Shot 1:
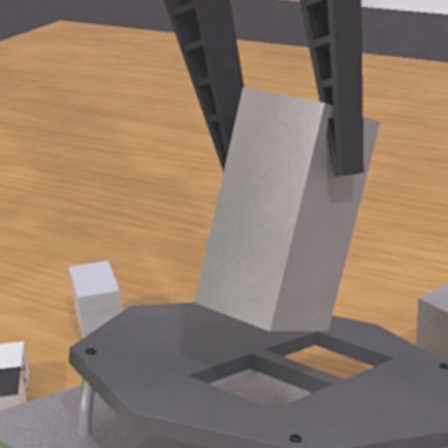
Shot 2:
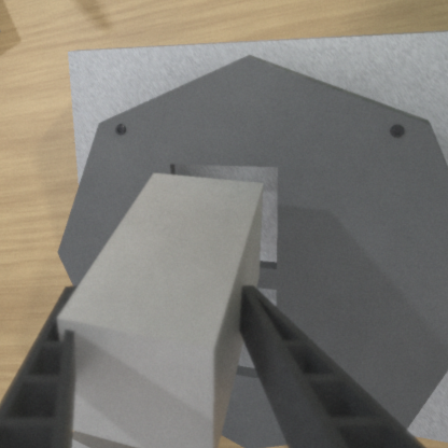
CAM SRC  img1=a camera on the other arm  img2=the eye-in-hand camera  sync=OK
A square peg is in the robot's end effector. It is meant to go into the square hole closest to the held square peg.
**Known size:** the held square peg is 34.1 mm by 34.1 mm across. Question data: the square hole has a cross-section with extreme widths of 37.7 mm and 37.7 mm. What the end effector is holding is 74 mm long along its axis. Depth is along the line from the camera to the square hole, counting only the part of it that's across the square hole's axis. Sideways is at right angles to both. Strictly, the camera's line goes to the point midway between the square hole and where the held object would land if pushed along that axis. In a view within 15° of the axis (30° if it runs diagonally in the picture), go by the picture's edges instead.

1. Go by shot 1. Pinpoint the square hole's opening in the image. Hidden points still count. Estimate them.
(261, 379)
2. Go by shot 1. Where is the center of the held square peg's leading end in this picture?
(262, 316)
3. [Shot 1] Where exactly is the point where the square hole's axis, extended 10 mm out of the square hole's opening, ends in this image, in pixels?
(265, 353)
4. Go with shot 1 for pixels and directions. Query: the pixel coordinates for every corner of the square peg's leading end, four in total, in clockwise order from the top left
(194, 302), (255, 304), (328, 331), (269, 331)
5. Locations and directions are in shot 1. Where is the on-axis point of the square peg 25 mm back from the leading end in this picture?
(278, 247)
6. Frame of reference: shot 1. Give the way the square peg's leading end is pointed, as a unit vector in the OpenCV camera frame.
[-0.23, 0.96, 0.14]
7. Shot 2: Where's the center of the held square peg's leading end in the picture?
(206, 225)
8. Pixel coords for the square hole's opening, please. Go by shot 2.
(222, 216)
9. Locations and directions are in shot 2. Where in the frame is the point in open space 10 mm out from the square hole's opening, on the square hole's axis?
(217, 225)
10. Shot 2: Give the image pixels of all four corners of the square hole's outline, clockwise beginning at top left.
(170, 164), (277, 167), (276, 269), (173, 259)
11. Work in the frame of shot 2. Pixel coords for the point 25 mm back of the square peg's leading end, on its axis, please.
(188, 268)
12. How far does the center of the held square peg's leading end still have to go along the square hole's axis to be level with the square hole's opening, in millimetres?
25.1 mm
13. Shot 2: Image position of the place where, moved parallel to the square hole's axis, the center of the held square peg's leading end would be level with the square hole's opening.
(221, 201)
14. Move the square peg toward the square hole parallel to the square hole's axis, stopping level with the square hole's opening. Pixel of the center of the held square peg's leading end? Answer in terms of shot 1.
(253, 383)
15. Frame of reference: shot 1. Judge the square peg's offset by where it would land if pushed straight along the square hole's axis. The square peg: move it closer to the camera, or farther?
Farther
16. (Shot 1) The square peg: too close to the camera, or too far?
Too close
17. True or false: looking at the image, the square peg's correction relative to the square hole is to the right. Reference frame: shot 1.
True
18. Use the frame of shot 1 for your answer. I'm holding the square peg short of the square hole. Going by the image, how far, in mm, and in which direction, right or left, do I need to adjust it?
2.8 mm, right
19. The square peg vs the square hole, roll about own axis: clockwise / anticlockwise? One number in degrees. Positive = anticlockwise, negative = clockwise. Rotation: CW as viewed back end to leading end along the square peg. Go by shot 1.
-3
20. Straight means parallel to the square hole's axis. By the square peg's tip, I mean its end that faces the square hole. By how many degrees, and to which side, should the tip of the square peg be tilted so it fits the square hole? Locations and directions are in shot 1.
6° to the right
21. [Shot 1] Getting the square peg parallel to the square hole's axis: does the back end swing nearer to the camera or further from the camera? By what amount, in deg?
8 degrees nearer
